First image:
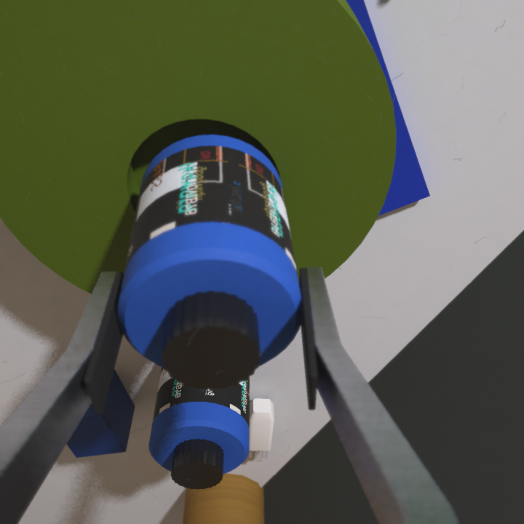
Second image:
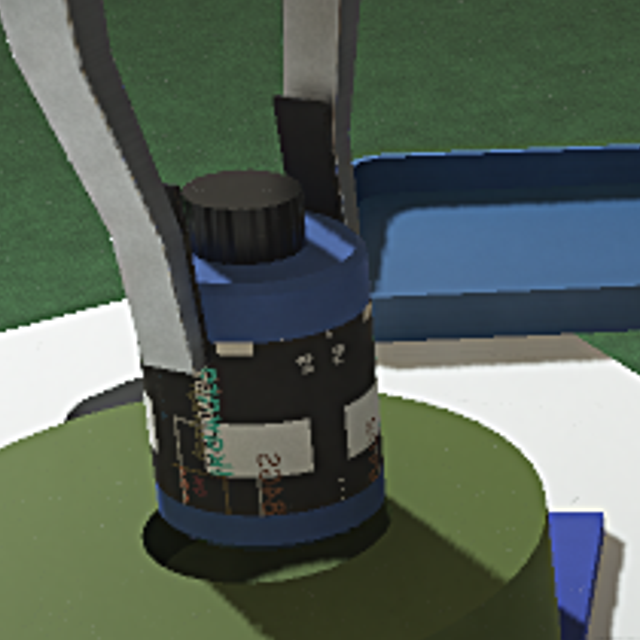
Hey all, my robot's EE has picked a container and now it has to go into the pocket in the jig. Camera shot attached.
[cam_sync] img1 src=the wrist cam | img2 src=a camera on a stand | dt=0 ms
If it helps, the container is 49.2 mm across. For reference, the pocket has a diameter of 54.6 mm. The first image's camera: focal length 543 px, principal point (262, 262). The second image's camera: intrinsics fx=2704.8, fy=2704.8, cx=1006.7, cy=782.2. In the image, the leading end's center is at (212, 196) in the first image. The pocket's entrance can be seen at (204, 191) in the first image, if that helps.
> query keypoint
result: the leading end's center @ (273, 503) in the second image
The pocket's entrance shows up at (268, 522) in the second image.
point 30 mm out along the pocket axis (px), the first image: (198, 242)
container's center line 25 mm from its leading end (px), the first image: (212, 240)
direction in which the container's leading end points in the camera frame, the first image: [-0.07, -0.65, 0.76]
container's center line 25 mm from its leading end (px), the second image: (263, 400)
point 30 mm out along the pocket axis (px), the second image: (247, 400)
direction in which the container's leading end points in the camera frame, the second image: [-0.05, 0.85, 0.53]
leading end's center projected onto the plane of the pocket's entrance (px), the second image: (275, 517)
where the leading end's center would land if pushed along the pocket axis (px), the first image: (212, 191)
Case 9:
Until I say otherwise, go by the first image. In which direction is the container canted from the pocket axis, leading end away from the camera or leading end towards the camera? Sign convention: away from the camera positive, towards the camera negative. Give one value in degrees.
-1
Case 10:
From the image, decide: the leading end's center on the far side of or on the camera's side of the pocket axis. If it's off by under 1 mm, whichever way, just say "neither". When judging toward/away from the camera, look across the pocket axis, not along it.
neither
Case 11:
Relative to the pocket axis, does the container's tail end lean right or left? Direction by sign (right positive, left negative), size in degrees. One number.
3
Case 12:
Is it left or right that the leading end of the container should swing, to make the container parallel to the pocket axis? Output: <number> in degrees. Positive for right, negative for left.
3
